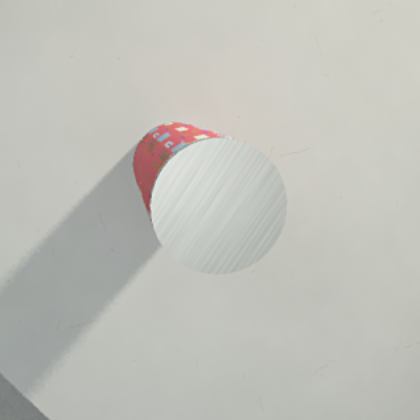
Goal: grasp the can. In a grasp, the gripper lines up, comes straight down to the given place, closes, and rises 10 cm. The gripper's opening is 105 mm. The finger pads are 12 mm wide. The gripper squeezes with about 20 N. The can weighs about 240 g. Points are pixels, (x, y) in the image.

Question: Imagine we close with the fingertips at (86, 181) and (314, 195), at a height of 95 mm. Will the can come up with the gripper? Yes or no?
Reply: Yes
